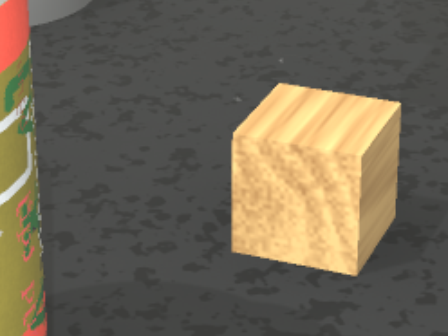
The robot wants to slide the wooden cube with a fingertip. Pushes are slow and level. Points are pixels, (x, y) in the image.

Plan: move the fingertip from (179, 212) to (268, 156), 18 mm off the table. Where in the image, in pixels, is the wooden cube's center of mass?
(316, 176)

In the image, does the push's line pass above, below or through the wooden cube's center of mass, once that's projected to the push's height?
Above it

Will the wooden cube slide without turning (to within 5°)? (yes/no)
no
